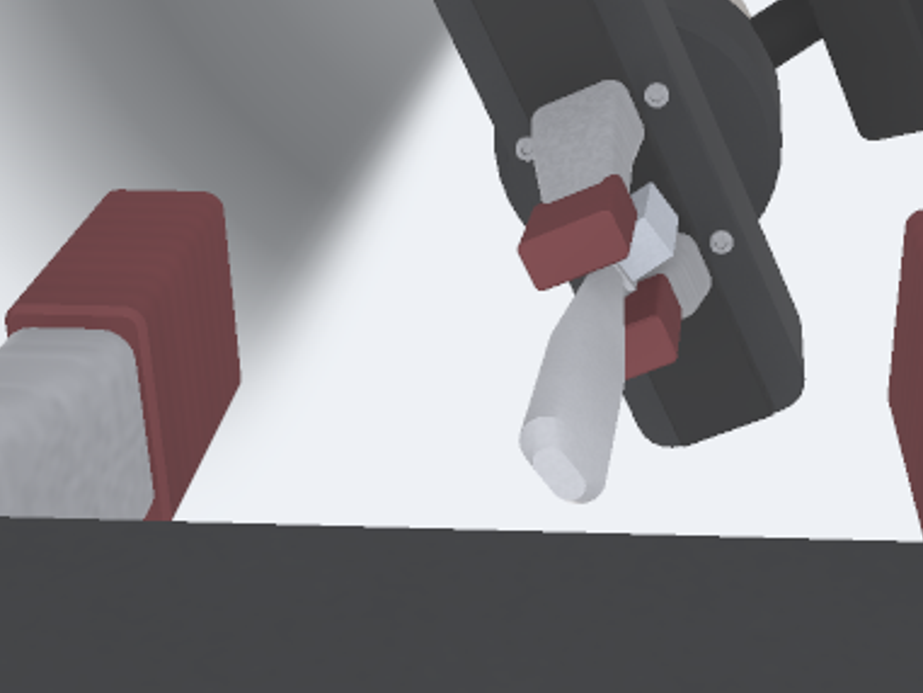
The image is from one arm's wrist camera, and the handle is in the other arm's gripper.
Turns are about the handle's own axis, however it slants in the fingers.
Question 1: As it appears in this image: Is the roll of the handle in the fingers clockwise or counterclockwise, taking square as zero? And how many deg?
counterclockwise, 12°
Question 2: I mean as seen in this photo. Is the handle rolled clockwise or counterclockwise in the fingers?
counterclockwise
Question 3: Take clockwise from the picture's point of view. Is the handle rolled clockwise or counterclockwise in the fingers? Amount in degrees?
counterclockwise, 12°
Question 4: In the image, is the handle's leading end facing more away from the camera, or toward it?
toward
